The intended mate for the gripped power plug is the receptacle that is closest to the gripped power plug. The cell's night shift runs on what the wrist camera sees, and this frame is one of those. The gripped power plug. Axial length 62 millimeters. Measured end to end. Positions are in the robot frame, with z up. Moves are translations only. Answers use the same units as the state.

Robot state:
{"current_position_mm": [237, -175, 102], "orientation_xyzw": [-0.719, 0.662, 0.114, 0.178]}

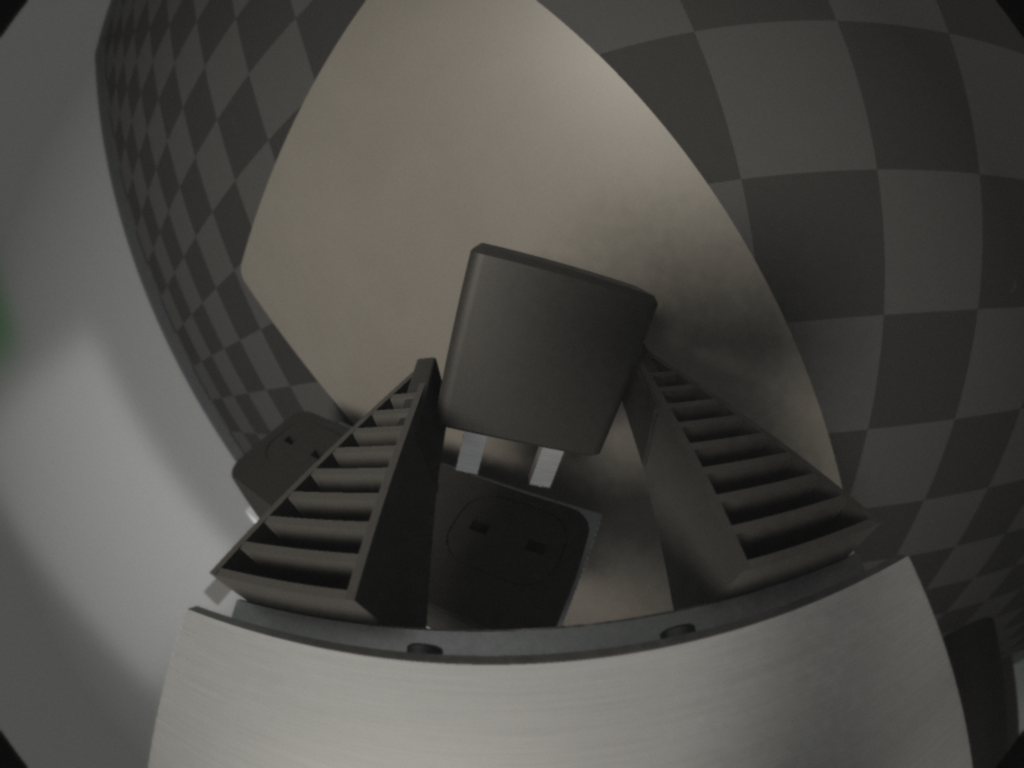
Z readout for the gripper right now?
102 mm
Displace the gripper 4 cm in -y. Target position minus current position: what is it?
[0, -40, 0]
